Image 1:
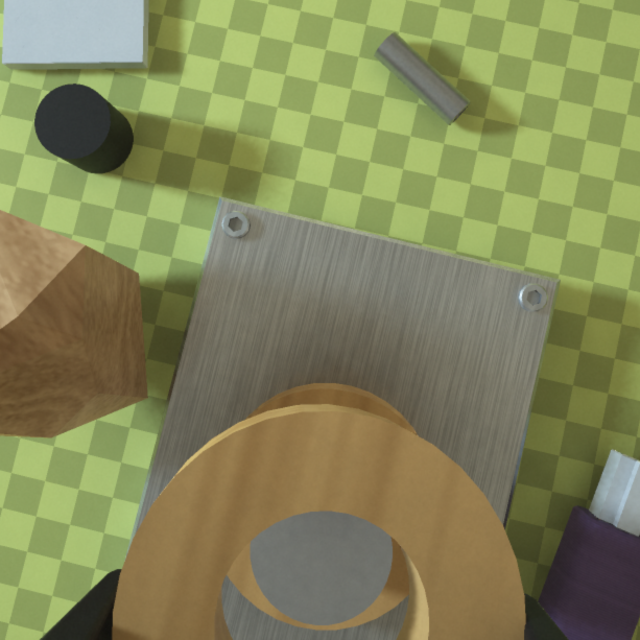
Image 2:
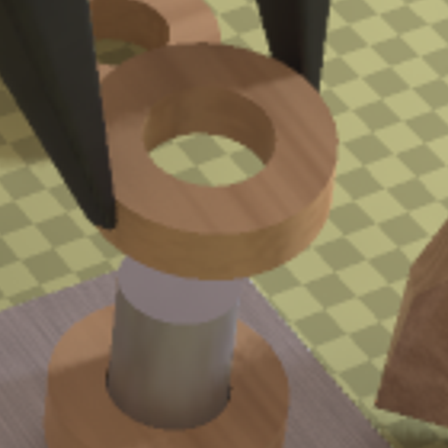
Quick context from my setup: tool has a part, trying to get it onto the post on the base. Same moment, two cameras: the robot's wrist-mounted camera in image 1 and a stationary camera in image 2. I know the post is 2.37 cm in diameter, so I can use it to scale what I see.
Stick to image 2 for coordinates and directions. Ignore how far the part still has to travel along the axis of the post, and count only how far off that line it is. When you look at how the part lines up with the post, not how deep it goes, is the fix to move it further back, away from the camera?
Yes
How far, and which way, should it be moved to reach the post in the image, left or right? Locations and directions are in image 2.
3 mm left
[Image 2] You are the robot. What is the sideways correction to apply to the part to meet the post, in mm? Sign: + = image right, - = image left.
-3 mm
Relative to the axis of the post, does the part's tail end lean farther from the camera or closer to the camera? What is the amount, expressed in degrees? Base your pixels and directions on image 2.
Closer, 6 deg
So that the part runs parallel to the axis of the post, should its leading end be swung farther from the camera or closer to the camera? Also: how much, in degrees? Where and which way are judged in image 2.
Closer, 6 deg
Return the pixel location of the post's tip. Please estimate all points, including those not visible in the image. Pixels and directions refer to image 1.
(321, 551)
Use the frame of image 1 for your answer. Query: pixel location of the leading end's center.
(316, 588)
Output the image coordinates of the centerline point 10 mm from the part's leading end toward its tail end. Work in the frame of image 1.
(321, 614)
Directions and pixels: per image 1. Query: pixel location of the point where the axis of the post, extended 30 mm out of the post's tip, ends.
(314, 626)
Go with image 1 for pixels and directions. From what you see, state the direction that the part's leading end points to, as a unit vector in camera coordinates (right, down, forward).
[-0.07, 0.15, 0.99]
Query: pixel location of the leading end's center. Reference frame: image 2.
(204, 183)
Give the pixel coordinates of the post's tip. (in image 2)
(179, 280)
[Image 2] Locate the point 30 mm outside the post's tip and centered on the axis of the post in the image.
(192, 161)
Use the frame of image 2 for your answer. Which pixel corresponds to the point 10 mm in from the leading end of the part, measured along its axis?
(208, 146)
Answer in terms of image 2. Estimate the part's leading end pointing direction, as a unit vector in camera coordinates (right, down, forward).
[0.01, 0.76, 0.65]
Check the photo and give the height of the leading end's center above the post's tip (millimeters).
27 mm
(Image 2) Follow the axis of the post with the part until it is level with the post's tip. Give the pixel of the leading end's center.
(192, 290)
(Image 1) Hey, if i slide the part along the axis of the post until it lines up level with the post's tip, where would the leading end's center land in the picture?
(321, 528)
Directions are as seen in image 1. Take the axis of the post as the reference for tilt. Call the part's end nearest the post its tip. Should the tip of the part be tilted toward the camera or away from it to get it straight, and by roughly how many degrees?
Toward the camera, 4°
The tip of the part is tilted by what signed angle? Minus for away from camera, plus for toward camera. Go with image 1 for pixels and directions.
-4°
